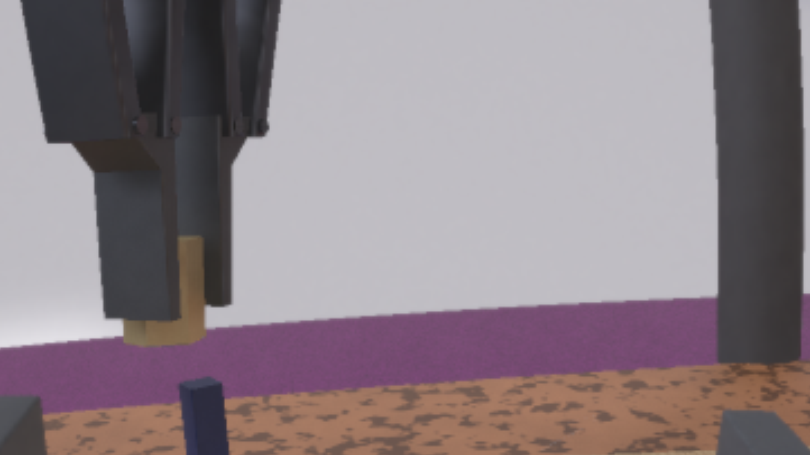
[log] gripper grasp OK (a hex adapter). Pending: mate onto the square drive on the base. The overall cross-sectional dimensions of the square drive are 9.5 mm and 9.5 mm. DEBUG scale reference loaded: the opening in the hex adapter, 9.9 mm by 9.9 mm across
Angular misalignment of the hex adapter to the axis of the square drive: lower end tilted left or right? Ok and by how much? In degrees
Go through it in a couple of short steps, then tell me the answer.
Lower end at x=165, y=340
10 mm back along its center line: x=163, y=304
If it were straight, that would be at x=161, y=304
The difference has a component of 2.0 px right
At about 3.67 px/mm, that's 2.0 / 3.67 = 0.5 mm
Its upper end leans asin(0.5 / 10) = 3° that way, so its lower end points left
=> Left, 3°
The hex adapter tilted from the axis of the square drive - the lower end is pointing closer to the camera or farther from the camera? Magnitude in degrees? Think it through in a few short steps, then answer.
If it were straight, the hex adapter would be seen about 78° from end-on
It's seen about 81° from end-on
Its upper end leans 81 - 78 = 3° farther from the camera, so its lower end points closer to the camera
=> Closer, 3°
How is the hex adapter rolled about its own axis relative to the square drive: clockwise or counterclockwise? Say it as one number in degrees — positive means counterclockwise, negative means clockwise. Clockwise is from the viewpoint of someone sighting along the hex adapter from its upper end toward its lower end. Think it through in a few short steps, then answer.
Across its lower end, its midline runs from x=135, y=345 to x=194, y=335
Matched to the square drive, that would run from x=131, y=344 to x=198, y=336
So it's rolled about 13° counterclockwise
=> 13
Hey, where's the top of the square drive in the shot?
x=200, y=382
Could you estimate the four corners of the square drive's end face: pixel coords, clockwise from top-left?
x=177, y=383, x=208, y=376, x=223, y=382, x=191, y=389
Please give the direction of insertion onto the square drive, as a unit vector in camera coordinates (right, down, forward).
[0.05, 0.94, 0.34]
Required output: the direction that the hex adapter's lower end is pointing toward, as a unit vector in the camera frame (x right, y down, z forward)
[0.00, 0.96, 0.29]
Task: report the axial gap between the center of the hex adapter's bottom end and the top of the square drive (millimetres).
11.2 mm
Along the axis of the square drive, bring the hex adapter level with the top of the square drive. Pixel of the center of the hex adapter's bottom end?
x=169, y=380
